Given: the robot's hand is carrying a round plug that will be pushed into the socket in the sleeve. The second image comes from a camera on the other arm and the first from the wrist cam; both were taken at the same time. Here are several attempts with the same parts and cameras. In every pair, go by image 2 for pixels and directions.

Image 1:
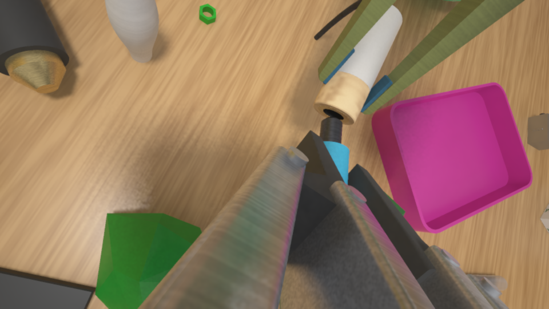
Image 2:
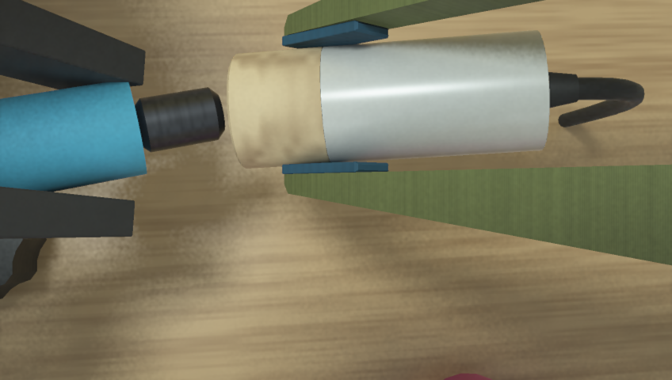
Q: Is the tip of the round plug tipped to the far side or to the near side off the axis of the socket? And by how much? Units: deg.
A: far side, 23.5°

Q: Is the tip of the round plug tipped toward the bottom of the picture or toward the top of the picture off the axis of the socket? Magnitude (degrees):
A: up, 5.8°

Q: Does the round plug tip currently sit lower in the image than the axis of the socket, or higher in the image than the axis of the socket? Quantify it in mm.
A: higher, 0.1 mm

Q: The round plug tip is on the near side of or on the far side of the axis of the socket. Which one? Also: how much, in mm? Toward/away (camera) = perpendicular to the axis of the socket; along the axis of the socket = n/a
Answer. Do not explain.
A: near side, 1.4 mm
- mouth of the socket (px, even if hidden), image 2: (241, 111)

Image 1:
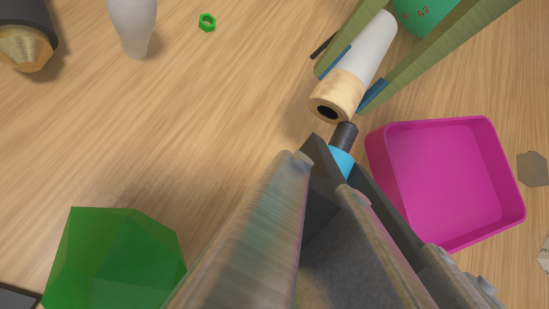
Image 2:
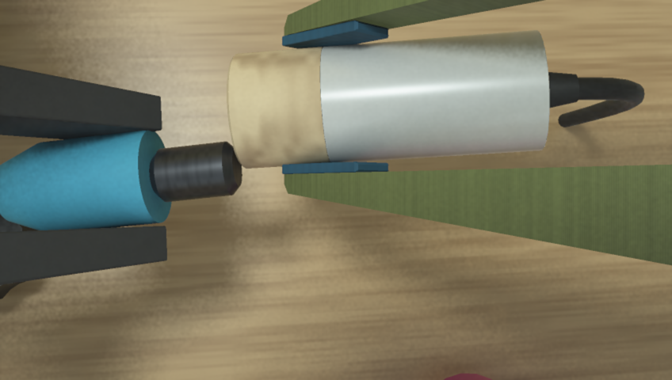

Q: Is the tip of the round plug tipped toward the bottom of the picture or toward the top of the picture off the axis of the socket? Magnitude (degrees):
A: up, 2.6°

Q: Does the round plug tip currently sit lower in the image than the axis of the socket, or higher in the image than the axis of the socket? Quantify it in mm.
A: lower, 9.3 mm

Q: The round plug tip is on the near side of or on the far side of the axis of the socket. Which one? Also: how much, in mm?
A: near side, 4.5 mm
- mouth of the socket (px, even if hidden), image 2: (241, 111)

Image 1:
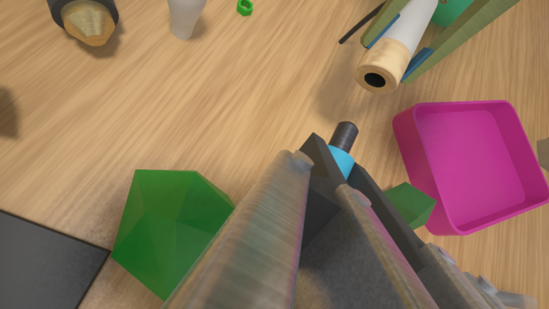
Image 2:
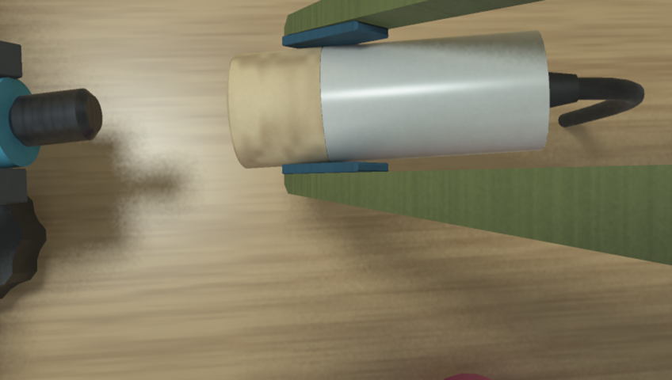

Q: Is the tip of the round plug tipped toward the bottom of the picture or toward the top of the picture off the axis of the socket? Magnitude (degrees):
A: up, 2.3°

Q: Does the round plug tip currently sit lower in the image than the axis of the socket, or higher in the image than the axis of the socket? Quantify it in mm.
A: higher, 1.5 mm

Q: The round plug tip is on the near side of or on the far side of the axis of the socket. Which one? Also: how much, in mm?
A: near side, 1.0 mm
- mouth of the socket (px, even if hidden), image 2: (241, 111)

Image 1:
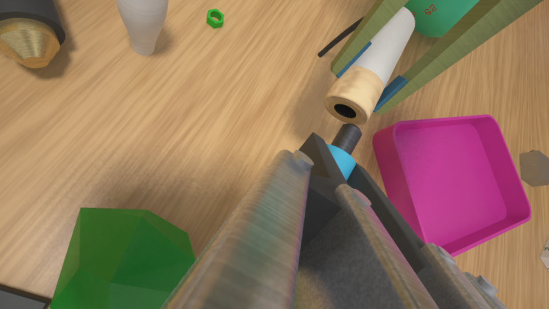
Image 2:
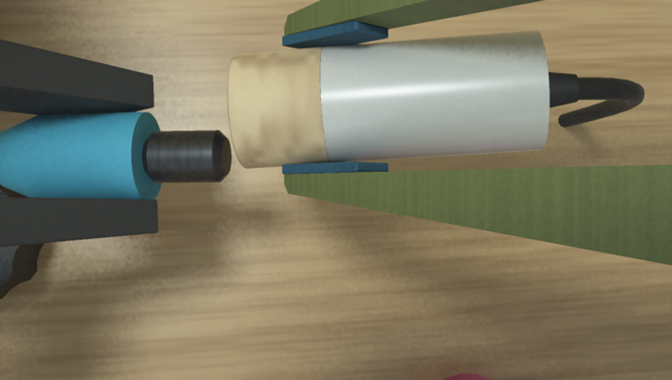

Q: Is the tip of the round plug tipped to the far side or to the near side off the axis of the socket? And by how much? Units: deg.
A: near side, 0.5°

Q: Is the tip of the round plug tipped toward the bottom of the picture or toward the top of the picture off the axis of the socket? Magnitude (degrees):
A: down, 2.8°

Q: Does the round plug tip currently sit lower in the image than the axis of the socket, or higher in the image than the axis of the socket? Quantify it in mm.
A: lower, 7.4 mm

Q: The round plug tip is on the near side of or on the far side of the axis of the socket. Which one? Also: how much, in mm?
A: far side, 0.3 mm
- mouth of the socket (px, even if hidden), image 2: (241, 111)

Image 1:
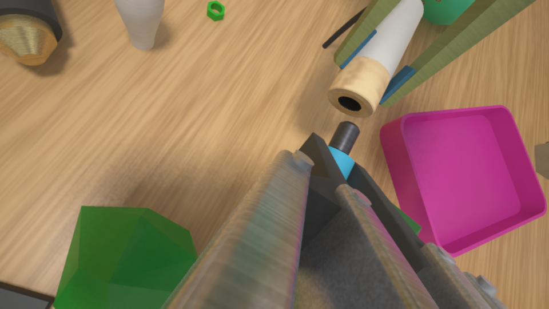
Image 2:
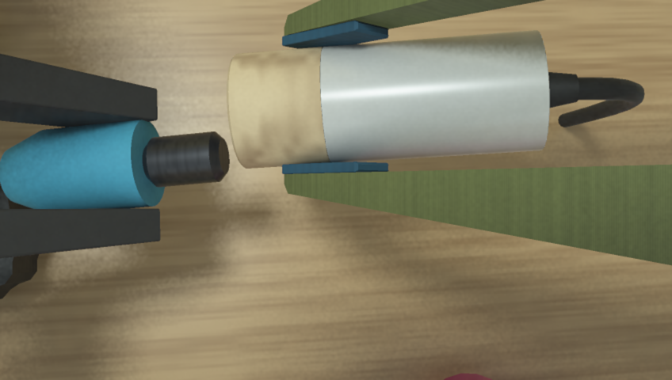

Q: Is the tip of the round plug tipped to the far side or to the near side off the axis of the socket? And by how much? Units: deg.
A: near side, 1.9°

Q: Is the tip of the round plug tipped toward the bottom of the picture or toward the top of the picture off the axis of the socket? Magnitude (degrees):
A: up, 1.6°

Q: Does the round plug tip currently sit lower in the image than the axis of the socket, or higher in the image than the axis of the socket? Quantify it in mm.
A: lower, 7.5 mm

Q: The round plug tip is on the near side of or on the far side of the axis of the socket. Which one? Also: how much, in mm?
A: far side, 3.8 mm
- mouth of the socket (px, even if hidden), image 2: (241, 111)
